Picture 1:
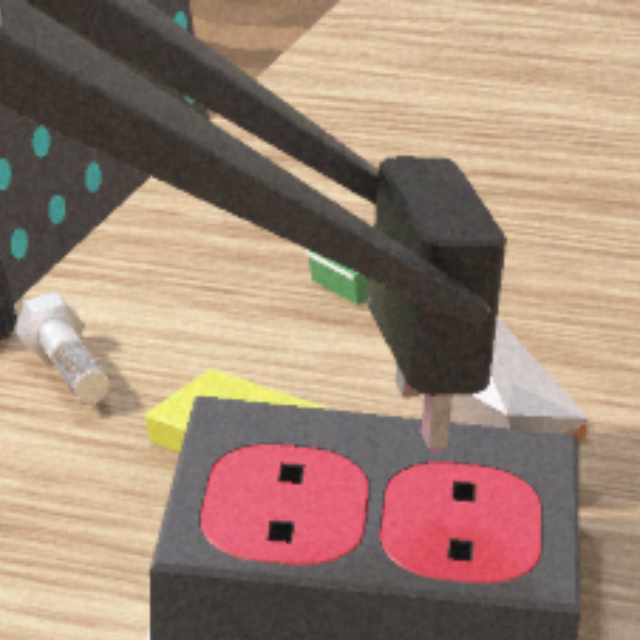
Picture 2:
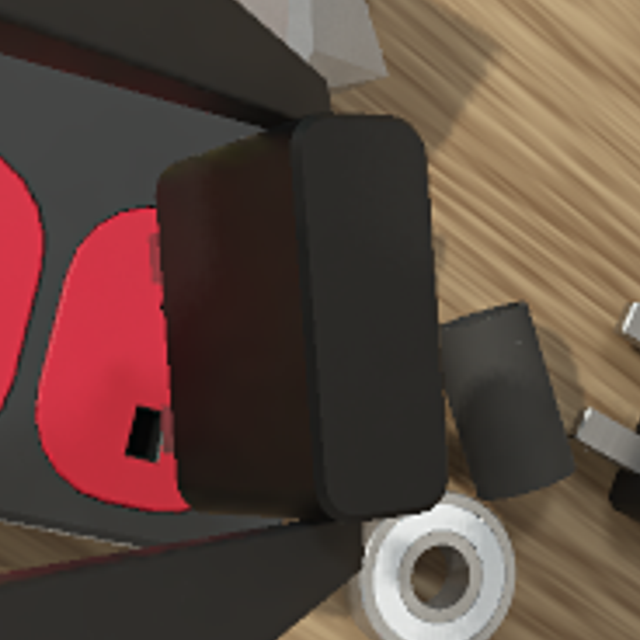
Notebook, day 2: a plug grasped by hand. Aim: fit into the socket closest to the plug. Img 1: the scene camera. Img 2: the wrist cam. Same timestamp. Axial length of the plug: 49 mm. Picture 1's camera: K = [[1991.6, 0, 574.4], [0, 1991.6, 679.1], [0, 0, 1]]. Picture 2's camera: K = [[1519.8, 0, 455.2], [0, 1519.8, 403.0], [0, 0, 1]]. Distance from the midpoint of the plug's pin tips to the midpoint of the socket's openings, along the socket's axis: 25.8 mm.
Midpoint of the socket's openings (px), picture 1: (462, 520)
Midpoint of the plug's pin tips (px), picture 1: (420, 416)
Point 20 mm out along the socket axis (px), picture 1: (471, 444)
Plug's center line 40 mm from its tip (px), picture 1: (437, 240)
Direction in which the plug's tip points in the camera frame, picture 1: [-0.13, 0.80, 0.58]
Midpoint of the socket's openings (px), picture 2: (164, 361)
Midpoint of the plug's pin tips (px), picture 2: (168, 344)
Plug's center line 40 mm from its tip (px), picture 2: (330, 322)
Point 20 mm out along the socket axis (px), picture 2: (226, 365)
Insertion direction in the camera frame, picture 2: [-0.58, -0.05, 0.82]
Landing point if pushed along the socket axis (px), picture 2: (93, 341)
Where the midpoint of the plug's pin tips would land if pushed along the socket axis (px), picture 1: (410, 514)
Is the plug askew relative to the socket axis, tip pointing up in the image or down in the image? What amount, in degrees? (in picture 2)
Down, 4 degrees
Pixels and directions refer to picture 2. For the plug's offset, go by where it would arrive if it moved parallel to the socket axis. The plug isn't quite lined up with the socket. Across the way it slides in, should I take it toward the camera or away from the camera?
away
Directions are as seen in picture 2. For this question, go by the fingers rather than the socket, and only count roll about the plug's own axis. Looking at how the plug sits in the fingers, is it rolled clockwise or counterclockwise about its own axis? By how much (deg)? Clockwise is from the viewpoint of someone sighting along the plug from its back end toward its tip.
Counterclockwise, 1 degree
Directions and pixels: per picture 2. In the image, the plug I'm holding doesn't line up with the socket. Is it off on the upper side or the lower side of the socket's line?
upper
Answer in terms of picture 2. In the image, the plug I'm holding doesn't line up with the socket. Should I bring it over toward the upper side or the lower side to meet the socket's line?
lower
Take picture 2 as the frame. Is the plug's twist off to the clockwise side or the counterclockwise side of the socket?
counterclockwise
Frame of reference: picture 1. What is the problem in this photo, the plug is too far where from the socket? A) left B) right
A
